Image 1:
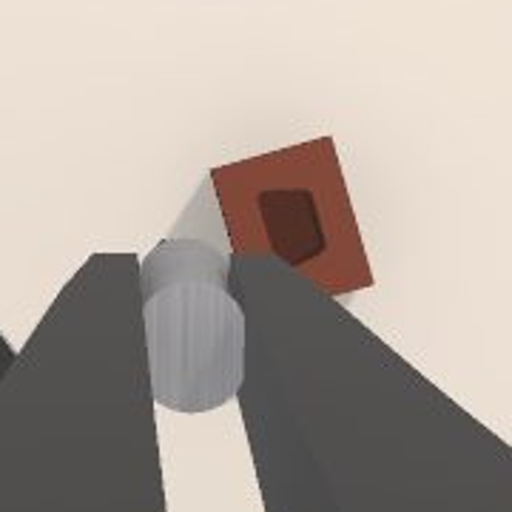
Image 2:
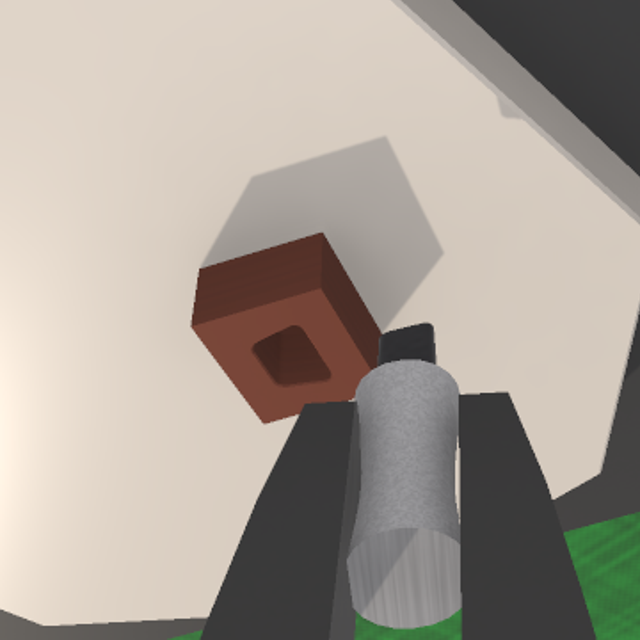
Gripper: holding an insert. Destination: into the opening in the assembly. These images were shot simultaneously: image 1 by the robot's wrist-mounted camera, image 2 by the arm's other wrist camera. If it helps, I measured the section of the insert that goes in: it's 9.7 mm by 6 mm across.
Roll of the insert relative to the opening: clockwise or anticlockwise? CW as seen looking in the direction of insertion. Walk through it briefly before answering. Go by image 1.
Across its tip, its midline runs from (157, 278) to (205, 279)
Matched to the opening, that would run from (158, 285) to (204, 272)
So it's rolled about 16° clockwise
So: Clockwise
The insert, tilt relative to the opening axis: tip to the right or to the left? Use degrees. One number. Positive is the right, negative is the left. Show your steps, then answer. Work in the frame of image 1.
Tip at (181, 278)
20 mm back along its center line: (188, 323)
If it were straight, that would be at (183, 295)
The difference has a component of 4.8 px to the right
At about 9.61 px/mm, that's 4.8 / 9.61 = 0.5 mm
Its tail end leans asin(0.5 / 20) = 1° that way, so its tip points to the left
So: -1
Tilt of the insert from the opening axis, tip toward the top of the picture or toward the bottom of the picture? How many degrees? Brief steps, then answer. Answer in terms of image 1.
Tip at (181, 278)
20 mm back along its center line: (188, 323)
If it were straight, that would be at (183, 295)
The difference has a component of 27.7 px toward the bottom of the picture
At about 9.62 px/mm, that's 27.7 / 9.62 = 2.9 mm
Its tail end leans asin(2.9 / 20) = 8° that way, so its tip points toward the top of the picture
So: 8° up
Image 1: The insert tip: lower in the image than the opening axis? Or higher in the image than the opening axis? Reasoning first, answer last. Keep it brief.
Tip at (181, 278), opening at (292, 227)
Gap along the axis ≈ 6.2 mm
Pushed straight in, it lands at (181, 274)
Its miss has a component of 47.8 px toward the bottom of the picture
Scale that way ≈ 8.08 px/mm
Offset = 47.8 / 8.08 = 5.9 mm
So: Lower
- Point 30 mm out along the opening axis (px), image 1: (320, 241)
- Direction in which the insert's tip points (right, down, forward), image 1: [0.02, -0.13, 0.99]
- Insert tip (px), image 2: (408, 356)
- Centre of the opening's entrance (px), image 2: (290, 359)
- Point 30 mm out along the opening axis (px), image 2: (277, 604)
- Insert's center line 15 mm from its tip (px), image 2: (408, 459)
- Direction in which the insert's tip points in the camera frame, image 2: [-0.09, -0.50, 0.86]
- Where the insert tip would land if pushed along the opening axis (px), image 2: (406, 314)
